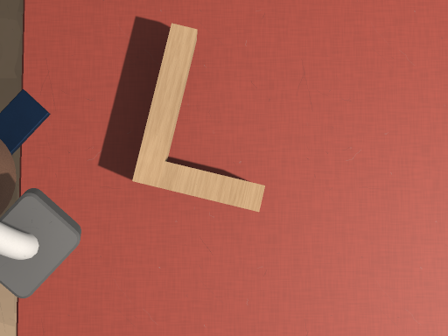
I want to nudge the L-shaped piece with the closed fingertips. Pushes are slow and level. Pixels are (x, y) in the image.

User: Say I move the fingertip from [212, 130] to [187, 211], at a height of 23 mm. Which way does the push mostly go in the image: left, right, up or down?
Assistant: down

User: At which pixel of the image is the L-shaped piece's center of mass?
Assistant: [183, 137]

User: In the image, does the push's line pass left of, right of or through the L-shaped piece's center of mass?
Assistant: Right of it

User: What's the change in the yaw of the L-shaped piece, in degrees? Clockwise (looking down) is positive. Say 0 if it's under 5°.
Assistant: 17
